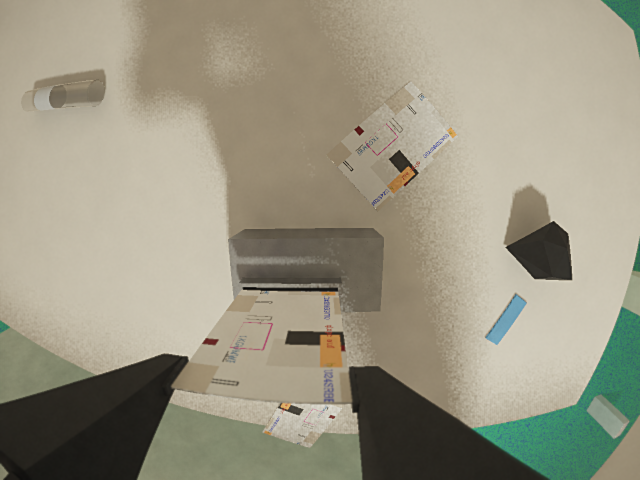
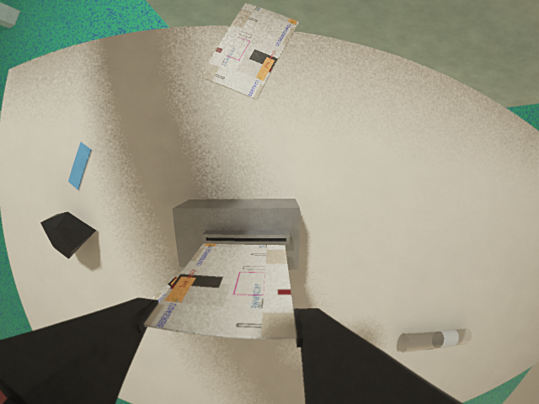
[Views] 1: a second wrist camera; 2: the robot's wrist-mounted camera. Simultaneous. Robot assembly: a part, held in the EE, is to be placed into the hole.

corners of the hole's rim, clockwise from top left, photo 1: (242, 286), (337, 287), (337, 291), (242, 290)
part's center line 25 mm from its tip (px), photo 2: (238, 261)
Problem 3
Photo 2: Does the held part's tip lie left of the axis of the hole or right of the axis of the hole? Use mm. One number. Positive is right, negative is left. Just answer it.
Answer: -0.1
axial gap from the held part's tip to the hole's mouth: 7.2 mm
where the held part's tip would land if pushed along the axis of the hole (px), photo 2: (244, 241)
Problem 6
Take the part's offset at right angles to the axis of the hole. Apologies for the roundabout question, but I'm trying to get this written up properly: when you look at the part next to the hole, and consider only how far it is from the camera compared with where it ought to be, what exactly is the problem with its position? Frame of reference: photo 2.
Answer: It's too far from the camera
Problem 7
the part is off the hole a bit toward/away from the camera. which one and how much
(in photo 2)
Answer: away, 1.4 mm
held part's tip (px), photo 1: (288, 292)
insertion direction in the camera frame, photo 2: [0.02, -0.19, 0.98]
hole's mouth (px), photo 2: (245, 239)
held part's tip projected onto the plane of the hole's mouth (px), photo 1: (290, 287)
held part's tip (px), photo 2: (243, 245)
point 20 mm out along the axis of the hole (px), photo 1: (285, 303)
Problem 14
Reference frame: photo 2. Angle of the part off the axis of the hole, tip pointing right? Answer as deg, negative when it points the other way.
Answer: 0
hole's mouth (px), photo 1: (289, 289)
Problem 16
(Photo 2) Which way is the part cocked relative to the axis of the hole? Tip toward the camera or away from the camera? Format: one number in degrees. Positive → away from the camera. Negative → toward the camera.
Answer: 0
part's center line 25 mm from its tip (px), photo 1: (282, 311)
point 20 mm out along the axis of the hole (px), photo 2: (241, 250)
